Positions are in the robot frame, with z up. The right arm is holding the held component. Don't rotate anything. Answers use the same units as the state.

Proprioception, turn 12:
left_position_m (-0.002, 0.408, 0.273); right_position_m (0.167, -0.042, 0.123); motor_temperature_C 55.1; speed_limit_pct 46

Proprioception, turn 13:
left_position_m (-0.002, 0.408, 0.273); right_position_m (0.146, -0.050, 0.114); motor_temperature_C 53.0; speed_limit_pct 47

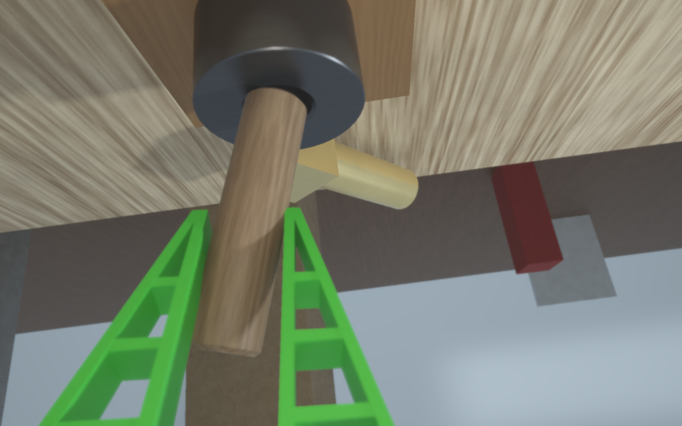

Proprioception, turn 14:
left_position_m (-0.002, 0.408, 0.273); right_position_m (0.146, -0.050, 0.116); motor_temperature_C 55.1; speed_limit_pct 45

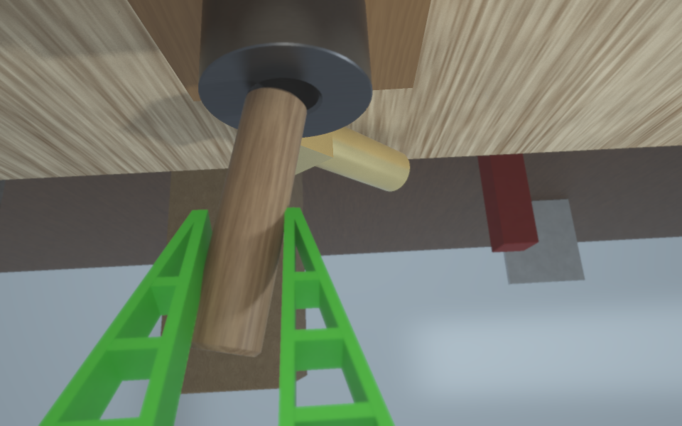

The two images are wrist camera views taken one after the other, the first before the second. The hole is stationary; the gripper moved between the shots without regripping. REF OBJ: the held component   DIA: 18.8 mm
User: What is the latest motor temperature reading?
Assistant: 55.1 C
